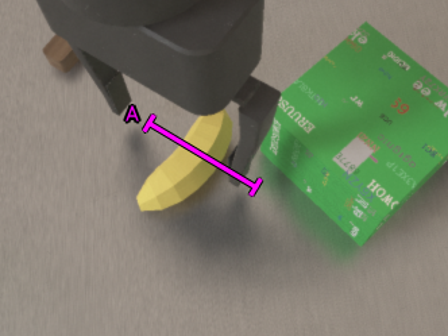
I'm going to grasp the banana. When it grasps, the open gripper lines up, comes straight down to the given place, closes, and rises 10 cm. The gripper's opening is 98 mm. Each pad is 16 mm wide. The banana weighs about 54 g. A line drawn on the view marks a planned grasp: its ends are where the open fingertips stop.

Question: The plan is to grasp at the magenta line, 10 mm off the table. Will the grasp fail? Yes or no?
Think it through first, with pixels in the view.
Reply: Open fingertips: [149, 123] and [255, 187]
Way in: clear.
The fingers overlap it by 19 mm from their tips.
Width at the pads: 34 mm
Once gripped, the pads press on it head-on.
Weight: about 54 g
Center of mass: [191, 159], 11 mm horizontally from the middle of where it's gripped
The pads can hold that.
Answer: No
